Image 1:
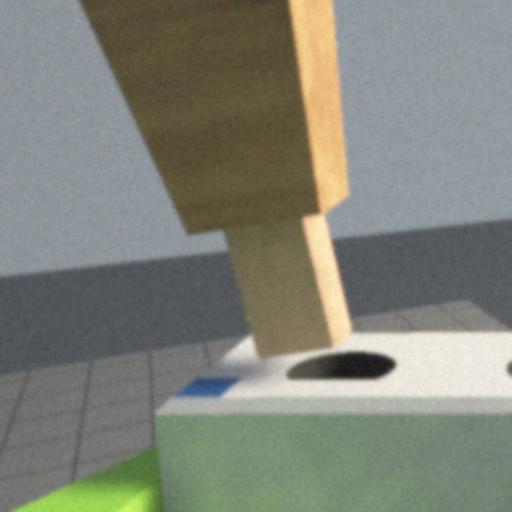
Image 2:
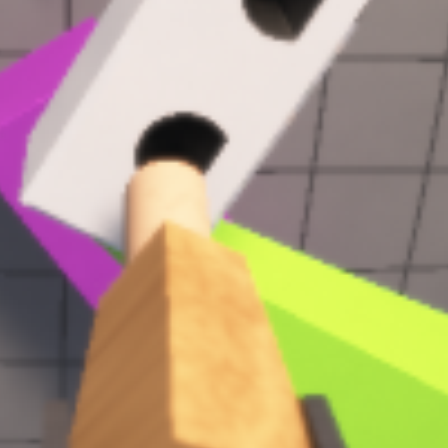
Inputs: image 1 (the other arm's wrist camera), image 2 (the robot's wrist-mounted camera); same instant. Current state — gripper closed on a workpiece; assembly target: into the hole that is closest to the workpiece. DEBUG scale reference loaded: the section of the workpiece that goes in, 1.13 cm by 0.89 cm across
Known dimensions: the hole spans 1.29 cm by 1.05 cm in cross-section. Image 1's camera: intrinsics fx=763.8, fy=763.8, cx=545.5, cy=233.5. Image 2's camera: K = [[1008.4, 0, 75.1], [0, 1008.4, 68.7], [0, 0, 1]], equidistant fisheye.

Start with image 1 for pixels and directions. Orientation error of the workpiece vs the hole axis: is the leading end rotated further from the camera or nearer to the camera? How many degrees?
Further, 1°
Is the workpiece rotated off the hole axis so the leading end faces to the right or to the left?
Right
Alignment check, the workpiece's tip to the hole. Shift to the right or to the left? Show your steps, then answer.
Leading end at [305, 343], hole at [342, 368]
Gap along the axis ≈ 3.1 mm
Pushed straight in, it lands at [306, 368]
Its miss has a component of 35.8 px to the left
Scale that way ≈ 8.46 px/mm
Offset = 35.8 / 8.46 = 4.2 mm
Answer: Right
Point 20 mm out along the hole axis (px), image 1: [333, 207]
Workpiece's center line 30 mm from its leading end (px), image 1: [243, 99]
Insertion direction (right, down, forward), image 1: [0.01, 0.98, 0.18]
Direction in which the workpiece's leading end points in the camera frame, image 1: [0.16, 0.96, 0.24]
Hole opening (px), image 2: [182, 156]
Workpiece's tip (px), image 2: [166, 192]
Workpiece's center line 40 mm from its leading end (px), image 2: [177, 431]
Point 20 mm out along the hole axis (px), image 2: [194, 234]
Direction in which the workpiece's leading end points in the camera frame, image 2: [0.04, -0.53, 0.85]
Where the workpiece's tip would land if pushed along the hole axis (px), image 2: [165, 181]
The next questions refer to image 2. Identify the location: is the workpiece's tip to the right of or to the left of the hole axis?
Left
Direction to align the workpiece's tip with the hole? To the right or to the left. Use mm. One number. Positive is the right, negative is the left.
+2.8
